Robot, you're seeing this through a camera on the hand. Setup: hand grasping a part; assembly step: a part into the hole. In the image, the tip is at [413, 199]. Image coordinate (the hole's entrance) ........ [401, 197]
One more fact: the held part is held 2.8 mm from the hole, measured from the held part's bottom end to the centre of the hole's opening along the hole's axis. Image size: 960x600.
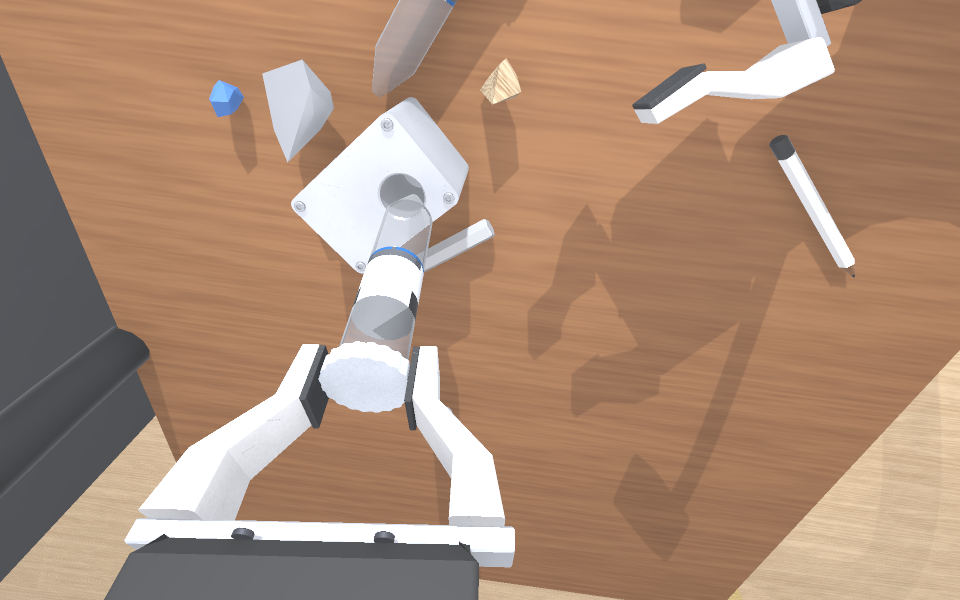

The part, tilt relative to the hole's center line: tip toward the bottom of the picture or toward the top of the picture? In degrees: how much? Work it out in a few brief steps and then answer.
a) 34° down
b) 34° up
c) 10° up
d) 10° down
Tip at [413, 199]
50 mm back along its center line: [400, 251]
If it were straight, that would be at [392, 235]
The difference has a component of 16.4 px toward the bottom of the picture
At about 1.93 px/mm, that's 16.4 / 1.93 = 8.5 mm
Its rear end leans asin(8.5 / 50) = 10° that way, so its tip points toward the top of the picture
So: c

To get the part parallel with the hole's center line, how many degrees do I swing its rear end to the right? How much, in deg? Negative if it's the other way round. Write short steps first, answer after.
Tip at [413, 199]
50 mm back along its center line: [400, 251]
If it were straight, that would be at [392, 235]
The difference has a component of 6.2 px to the right
At about 2.07 px/mm, that's 6.2 / 2.07 = 3.0 mm
Its rear end leans asin(3.0 / 50) = 3° that way, so its tip points to the left
So: -3

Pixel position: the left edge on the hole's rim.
[379, 196]

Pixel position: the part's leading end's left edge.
[408, 199]

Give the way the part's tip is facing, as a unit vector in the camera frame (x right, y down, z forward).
[0.02, -0.67, 0.74]

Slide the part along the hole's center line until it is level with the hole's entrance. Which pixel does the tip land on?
[414, 197]
